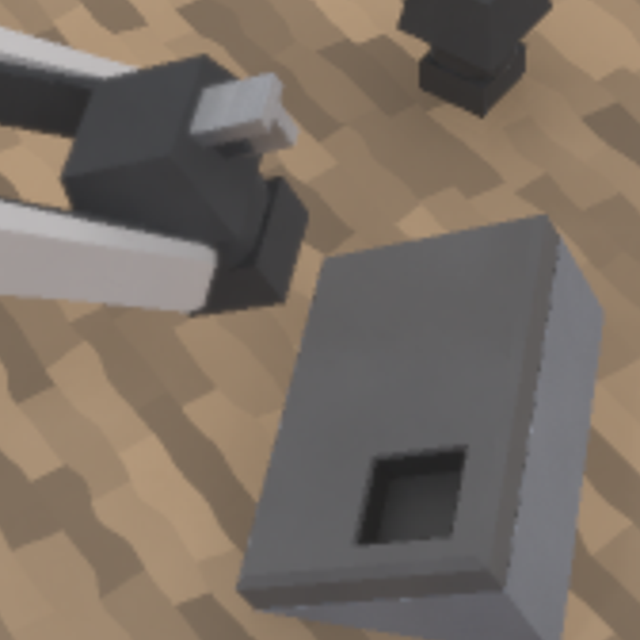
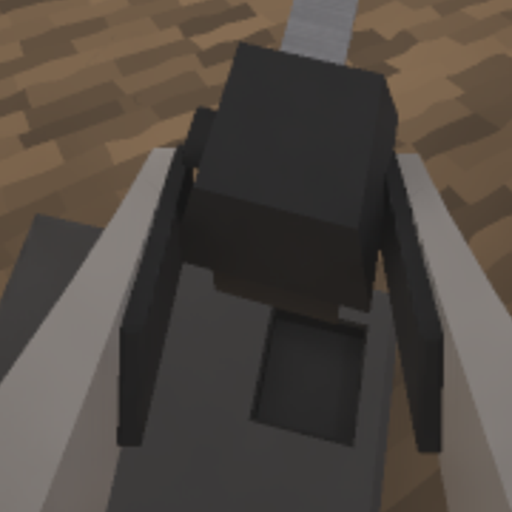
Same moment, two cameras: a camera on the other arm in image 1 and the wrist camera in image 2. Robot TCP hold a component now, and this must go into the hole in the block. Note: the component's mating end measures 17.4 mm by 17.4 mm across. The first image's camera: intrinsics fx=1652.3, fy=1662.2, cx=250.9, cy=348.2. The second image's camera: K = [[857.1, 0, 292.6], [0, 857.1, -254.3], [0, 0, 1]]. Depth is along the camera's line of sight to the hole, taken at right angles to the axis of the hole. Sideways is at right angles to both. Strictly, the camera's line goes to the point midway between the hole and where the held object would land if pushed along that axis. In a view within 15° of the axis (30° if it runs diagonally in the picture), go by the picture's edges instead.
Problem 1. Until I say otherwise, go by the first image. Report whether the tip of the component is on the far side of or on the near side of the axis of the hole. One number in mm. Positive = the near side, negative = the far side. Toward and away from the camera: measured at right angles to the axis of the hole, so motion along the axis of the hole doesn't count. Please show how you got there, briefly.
The first image: tip at [251, 268], hole at [410, 495]
The second image: tip at [289, 243], hole at [310, 371]
Let g be the gap along the axis, d the offset away from the first image's camera, and s the offset to the right in the first image
s ≈ 2.1 mm
In the first image it looks 42.1 mm out along the axis: 0.69 g + 0.72 d = 42.1
In the second image it looks -2.7 mm across the axis (right is positive): -0.88 d - 0.47 s = -2.7
Solving: g = 59.0 mm, d = 1.9 mm
Answer: -1.9
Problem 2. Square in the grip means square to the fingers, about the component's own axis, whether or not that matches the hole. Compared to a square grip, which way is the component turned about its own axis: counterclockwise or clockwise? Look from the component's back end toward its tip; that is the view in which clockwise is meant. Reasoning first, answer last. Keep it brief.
Across its tip, its midline runs from [206, 275] to [297, 260]
Square in the fingers, that would run from [205, 284] to [298, 251]
So it's rolled about 13° clockwise
Answer: Clockwise
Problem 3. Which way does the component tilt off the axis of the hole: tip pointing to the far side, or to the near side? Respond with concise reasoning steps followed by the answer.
Tip at [251, 268]
30 mm back along its center line: [149, 137]
If it were straight, that would be at [148, 133]
The difference has a component of 3.8 px to the near side
At about 3.64 px/mm, that's 3.8 / 3.64 = 1.0 mm
Its back end leans asin(1.0 / 30) = 2° that way, so its tip points to the far side
Answer: Far side
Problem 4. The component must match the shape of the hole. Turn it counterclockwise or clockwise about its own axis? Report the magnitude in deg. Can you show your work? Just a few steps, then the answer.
Across its tip, its midline runs from [206, 275] to [297, 260]
Matched to the hole, that would run from [206, 276] to [297, 259]
So it's rolled about 2° clockwise
Answer: 2° counterclockwise
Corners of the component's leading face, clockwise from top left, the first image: [219, 234], [309, 218], [285, 303], [193, 317]
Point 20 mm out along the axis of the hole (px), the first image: [358, 429]
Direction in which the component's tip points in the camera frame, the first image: [0.48, 0.58, 0.65]
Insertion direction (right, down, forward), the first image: [0.49, 0.61, 0.63]
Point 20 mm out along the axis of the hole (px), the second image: [310, 336]
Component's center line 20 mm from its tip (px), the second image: [291, 181]
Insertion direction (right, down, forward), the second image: [0.02, 0.77, 0.64]
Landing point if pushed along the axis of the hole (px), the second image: [296, 365]
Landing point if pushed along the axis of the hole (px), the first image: [414, 481]
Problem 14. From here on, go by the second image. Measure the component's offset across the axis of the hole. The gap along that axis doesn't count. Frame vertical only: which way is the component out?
Toward the top
